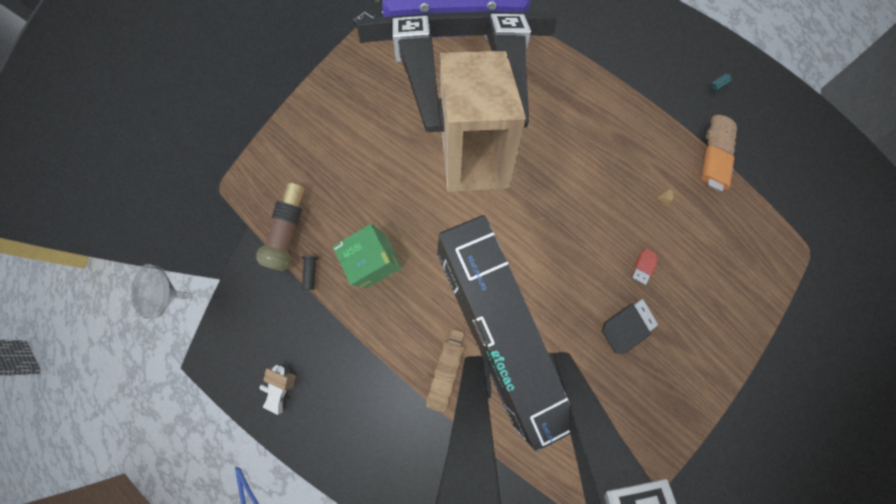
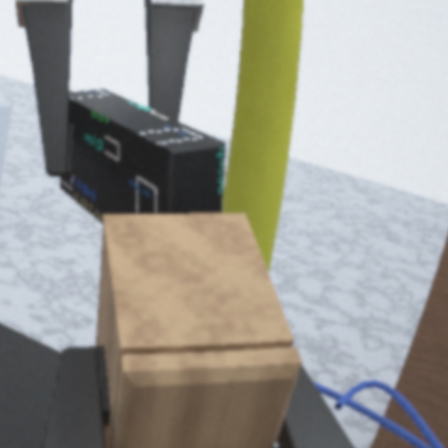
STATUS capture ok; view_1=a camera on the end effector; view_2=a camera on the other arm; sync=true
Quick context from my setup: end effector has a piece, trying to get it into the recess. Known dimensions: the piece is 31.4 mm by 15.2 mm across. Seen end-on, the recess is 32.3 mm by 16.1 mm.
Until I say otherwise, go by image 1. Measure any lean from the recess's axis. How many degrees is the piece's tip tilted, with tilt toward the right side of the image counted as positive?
-17°
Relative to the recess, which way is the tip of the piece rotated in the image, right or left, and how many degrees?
Left, 17 degrees
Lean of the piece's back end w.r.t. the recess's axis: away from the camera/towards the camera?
away
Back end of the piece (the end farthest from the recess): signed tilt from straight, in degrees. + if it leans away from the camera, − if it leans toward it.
17°
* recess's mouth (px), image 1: [482, 158]
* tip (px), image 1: [457, 235]
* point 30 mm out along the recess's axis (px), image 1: [494, 229]
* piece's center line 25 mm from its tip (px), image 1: [488, 304]
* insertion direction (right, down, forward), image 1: [-0.08, -0.90, 0.42]
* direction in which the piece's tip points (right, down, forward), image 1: [-0.40, -0.90, 0.16]
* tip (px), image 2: [197, 211]
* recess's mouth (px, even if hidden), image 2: [163, 300]
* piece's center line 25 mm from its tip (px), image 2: [148, 180]
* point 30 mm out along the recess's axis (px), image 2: [145, 214]
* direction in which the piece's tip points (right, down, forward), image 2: [0.35, 0.23, -0.91]
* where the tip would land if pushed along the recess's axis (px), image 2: [224, 299]
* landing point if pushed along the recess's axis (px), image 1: [449, 161]
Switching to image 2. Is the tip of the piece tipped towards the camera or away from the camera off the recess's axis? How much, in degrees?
towards, 8°
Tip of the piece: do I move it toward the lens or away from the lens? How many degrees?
Away from the lens, 8°
